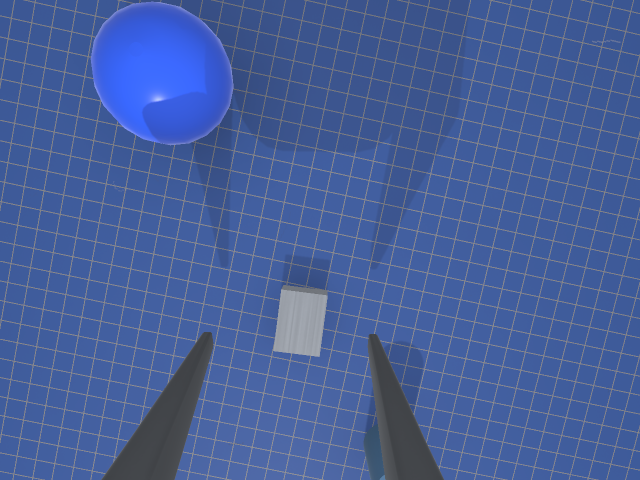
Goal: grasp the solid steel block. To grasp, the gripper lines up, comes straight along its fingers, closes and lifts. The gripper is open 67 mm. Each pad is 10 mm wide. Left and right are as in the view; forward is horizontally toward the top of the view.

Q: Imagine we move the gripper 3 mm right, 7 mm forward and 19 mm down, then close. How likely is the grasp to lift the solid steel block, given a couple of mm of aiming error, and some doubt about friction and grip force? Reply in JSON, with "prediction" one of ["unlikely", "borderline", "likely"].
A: {"prediction": "likely"}
